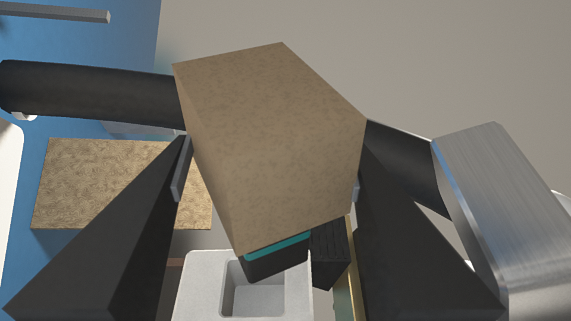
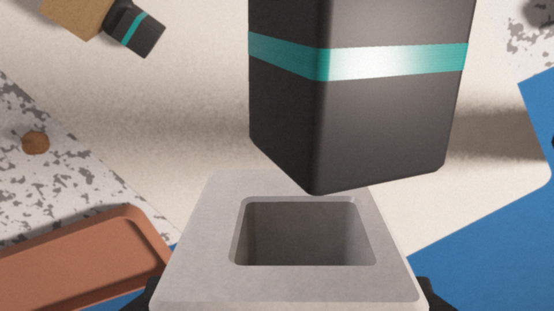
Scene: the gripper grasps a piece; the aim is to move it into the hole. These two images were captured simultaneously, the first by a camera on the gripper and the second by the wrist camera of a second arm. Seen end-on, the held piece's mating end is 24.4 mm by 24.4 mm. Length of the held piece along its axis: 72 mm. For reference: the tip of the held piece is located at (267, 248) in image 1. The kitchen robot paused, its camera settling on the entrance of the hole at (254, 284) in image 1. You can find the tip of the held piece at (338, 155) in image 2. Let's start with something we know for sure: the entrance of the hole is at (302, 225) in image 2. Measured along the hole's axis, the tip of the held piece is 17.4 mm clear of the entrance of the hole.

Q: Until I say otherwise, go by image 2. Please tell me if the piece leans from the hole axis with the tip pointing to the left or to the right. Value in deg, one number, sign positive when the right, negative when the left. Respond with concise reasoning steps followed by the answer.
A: Tip at (338, 155)
20 mm back along its center line: (349, 32)
If it were straight, that would be at (343, 31)
The difference has a component of 5.0 px to the right
At about 6.69 px/mm, that's 5.0 / 6.69 = 0.7 mm
Its tail end leans asin(0.7 / 20) = 2° that way, so its tip points to the left
So: -2
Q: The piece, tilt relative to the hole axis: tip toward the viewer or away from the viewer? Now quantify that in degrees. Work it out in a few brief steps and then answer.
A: If it were straight, the piece would be seen about 70° from end-on
It's seen about 68° from end-on
Its tail end leans 70 - 68 = 2° toward the viewer, so its tip points away from the viewer
So: 2 deg away
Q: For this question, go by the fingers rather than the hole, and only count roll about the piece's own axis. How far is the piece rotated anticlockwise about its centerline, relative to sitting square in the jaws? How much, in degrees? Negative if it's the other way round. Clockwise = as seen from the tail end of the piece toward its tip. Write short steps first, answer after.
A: Across its tip, its midline runs from (276, 165) to (393, 145)
Square in the fingers, that would run from (270, 153) to (407, 156)
So it's rolled about 25° anticlockwise
So: 25
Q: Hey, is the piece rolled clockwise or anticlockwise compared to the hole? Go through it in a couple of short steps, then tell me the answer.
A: Across its tip, its midline runs from (276, 165) to (393, 145)
Matched to the hole, that would run from (270, 153) to (407, 156)
So it's rolled about 25° anticlockwise
So: Anticlockwise
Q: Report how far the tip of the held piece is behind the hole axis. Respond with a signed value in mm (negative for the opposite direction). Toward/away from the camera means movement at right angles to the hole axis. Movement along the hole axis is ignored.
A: -6.2
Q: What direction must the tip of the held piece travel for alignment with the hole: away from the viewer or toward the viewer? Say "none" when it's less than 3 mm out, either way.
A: Away
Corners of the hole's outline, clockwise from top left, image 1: (227, 258), (284, 257), (284, 314), (220, 315)
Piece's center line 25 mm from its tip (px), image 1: (265, 206)
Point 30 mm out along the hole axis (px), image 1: (245, 243)
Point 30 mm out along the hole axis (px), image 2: (304, 75)
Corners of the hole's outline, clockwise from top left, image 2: (246, 197), (354, 197), (379, 262), (232, 262)
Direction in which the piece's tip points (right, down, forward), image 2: [-0.02, 0.92, 0.38]
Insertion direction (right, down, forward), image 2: [0.01, 0.94, 0.34]
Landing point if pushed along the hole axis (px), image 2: (335, 243)
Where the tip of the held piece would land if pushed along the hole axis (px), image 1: (270, 271)
